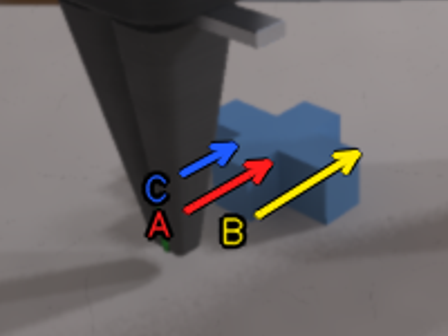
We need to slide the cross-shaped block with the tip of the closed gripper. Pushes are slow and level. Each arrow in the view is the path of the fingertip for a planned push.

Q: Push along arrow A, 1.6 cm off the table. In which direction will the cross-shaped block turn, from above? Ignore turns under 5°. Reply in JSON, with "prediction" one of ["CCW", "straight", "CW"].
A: {"prediction": "straight"}
